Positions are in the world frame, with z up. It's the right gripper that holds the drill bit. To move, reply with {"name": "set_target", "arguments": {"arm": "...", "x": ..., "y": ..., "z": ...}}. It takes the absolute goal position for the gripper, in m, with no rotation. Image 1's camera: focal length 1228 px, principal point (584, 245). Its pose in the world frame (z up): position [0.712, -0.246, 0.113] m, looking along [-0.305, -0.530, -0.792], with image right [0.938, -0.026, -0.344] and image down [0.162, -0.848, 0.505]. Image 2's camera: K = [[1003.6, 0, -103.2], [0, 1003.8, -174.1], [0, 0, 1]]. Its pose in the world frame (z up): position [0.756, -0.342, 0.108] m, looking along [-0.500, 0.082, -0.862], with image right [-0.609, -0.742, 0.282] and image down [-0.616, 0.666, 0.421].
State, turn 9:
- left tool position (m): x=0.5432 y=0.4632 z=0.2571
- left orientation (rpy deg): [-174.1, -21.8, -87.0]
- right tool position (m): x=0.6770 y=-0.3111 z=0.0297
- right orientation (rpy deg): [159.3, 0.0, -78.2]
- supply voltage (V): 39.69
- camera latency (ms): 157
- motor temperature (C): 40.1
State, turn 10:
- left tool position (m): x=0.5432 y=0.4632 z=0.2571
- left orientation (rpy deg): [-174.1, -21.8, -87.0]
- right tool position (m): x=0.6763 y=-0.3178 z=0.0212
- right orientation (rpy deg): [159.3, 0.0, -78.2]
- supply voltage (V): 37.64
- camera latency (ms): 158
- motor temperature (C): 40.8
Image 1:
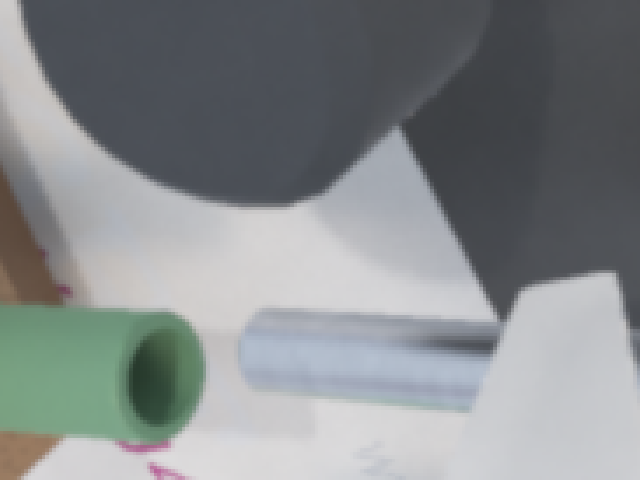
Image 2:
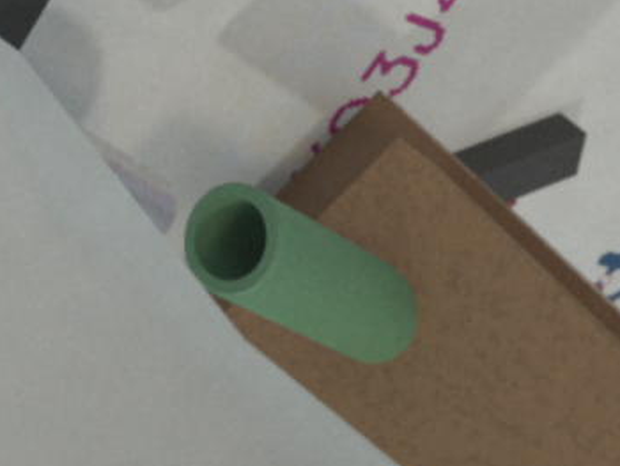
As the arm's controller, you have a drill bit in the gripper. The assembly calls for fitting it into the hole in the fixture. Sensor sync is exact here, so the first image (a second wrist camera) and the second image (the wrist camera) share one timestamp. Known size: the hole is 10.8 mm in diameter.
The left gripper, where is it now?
x=0.5432 y=0.4632 z=0.2571
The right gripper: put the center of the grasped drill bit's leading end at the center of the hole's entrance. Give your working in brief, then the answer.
Now at x=0.6763 y=-0.3178 z=0.0212
Move by x=-0.0116 y=-0.0049 z=0.0023
x: 0.6763 - 0.0116 = 0.6647
y: -0.3178 - 0.0049 = -0.3227
z: 0.0212 + 0.0023 = 0.0235
So: {"name": "set_target", "arguments": {"arm": "right", "x": 0.6647, "y": -0.3227, "z": 0.0235}}
